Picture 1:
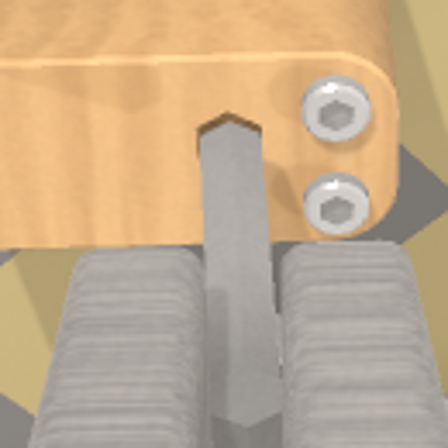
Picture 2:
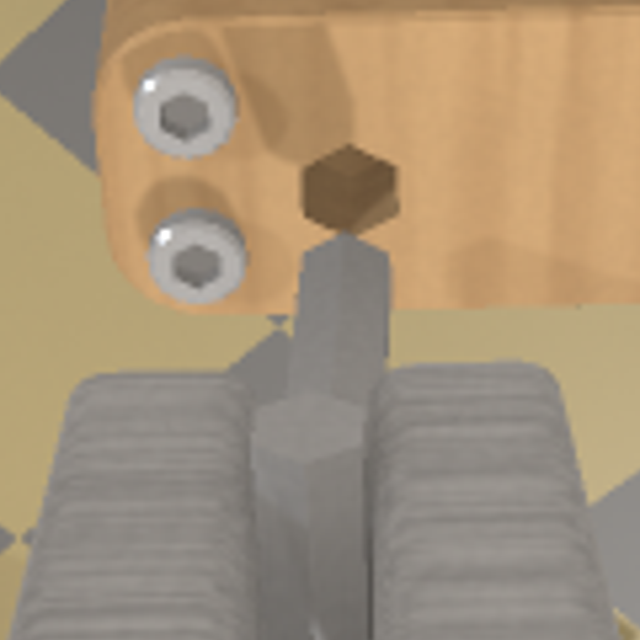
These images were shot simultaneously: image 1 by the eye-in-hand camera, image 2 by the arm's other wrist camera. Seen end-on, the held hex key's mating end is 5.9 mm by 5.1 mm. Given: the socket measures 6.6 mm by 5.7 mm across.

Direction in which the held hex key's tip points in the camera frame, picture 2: [0.04, -0.60, 0.80]
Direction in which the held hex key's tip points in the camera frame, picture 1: [-0.06, -0.70, 0.72]
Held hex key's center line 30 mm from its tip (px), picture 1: [246, 400]
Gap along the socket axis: 4.4 mm
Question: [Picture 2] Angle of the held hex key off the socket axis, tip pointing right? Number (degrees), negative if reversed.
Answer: 3
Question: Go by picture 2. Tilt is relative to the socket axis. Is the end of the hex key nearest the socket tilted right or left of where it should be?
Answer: right
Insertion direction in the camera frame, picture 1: [-0.01, -0.67, 0.74]
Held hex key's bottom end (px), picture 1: [230, 146]
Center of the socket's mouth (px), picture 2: [350, 192]
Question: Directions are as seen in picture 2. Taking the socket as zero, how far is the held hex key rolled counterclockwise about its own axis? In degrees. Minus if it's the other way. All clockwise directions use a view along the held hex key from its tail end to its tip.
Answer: 0
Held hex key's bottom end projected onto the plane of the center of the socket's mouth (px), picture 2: [347, 231]
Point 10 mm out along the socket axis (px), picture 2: [350, 286]
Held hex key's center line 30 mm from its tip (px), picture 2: [320, 586]
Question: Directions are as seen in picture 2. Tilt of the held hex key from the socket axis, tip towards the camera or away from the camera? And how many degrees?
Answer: Away, 2°
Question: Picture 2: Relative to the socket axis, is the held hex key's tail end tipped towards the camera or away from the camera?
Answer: Towards
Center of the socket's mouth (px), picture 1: [229, 142]
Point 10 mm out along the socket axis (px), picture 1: [228, 212]
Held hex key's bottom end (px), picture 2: [347, 272]
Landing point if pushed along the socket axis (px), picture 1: [231, 116]
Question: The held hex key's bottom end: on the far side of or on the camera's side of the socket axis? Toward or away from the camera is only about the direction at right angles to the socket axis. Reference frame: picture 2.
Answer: Far side
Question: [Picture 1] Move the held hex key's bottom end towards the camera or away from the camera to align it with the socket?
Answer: Away
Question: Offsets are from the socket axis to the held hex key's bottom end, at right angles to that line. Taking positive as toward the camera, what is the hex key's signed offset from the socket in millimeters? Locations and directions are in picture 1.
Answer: +2.7 mm
